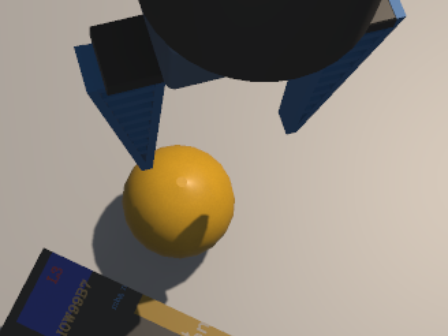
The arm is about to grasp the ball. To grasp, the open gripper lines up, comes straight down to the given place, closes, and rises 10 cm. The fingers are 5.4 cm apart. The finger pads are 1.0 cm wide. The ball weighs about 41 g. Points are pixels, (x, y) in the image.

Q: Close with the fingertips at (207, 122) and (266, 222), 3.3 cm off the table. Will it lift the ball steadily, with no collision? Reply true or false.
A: false
